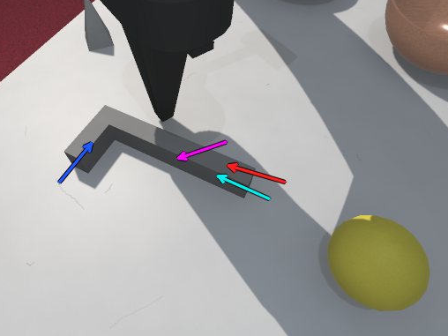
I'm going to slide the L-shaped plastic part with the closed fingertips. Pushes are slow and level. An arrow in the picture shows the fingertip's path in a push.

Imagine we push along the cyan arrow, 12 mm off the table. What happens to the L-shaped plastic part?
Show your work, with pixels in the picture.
The push goes from [268, 198] to [218, 176].
In the picture, it goes mostly left.
The center of mass is at [153, 148].
The push's line passes through the center of mass.
Pushing left, through the center of mass, slides it with almost no turn.
Answer: It slides along with almost no turn.
